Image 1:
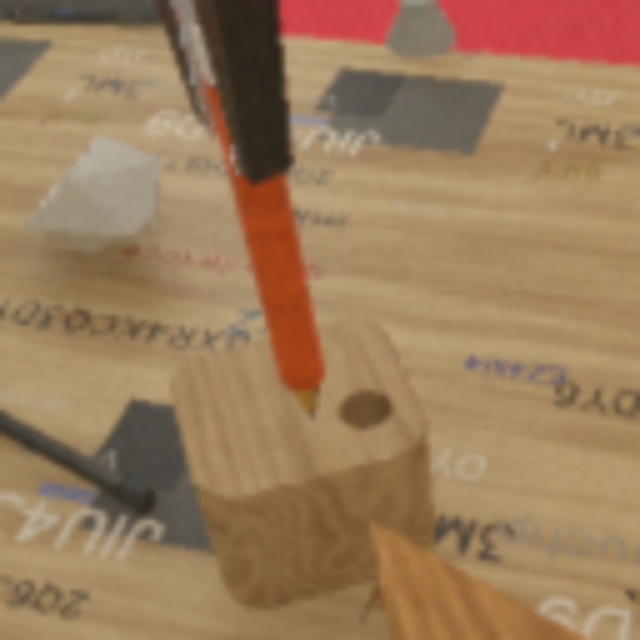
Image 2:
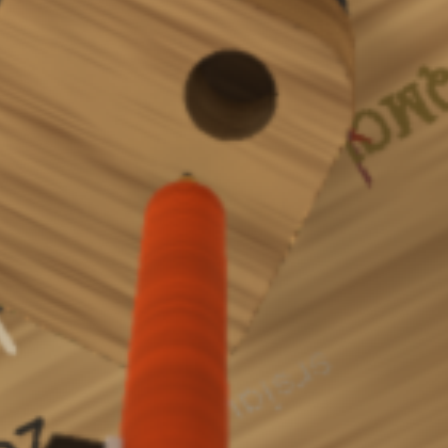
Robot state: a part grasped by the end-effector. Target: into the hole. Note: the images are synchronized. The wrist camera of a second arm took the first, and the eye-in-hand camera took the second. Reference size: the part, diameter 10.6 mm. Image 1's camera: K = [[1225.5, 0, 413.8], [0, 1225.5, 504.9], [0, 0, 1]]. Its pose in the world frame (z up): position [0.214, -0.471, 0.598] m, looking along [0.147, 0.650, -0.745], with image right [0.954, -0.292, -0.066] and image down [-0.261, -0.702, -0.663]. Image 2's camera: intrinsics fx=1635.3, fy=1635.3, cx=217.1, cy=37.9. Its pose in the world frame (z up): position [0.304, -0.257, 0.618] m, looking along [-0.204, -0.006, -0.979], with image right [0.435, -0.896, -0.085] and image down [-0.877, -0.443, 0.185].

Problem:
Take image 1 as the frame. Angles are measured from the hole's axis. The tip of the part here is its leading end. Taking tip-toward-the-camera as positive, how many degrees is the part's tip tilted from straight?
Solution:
-7 degrees
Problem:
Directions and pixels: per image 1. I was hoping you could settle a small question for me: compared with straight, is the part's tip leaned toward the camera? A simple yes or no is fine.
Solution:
No
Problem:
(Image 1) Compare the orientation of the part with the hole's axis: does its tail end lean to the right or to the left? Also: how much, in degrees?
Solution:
1 degree left
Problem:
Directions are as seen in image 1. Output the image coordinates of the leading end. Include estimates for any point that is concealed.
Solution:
[312, 417]
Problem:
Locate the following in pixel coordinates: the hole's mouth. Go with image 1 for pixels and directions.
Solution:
[365, 409]
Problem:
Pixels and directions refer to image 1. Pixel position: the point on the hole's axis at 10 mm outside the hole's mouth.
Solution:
[361, 378]
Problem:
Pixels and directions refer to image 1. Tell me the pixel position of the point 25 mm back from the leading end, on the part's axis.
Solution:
[296, 345]
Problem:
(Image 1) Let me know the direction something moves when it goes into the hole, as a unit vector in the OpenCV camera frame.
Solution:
[0.07, 0.66, 0.75]
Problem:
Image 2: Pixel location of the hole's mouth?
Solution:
[230, 95]
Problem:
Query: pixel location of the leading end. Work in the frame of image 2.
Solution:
[187, 175]
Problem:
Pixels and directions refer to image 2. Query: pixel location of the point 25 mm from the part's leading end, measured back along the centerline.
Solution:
[183, 247]
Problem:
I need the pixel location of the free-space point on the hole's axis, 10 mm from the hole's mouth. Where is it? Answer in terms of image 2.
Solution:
[224, 112]
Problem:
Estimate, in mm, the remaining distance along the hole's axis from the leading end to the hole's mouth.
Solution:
1.4 mm
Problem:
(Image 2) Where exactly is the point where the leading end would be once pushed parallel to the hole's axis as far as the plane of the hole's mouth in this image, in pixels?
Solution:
[188, 173]
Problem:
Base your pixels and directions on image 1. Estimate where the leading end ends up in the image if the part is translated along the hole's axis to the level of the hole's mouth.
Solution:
[313, 421]
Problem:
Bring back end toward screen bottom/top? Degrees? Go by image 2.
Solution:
Toward screen top, 5°
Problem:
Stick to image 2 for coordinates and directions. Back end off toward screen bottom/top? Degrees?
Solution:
Toward screen bottom, 5°
